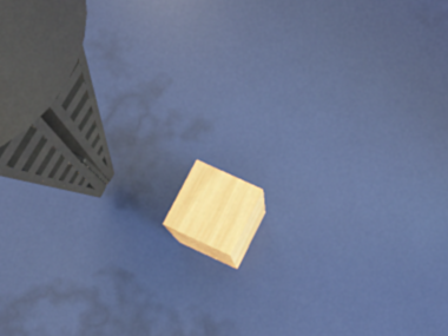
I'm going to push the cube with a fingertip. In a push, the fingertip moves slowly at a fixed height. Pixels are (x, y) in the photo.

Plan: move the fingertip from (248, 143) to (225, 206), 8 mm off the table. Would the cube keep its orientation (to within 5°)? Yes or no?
Yes

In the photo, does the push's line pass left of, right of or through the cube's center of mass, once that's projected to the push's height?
Through it
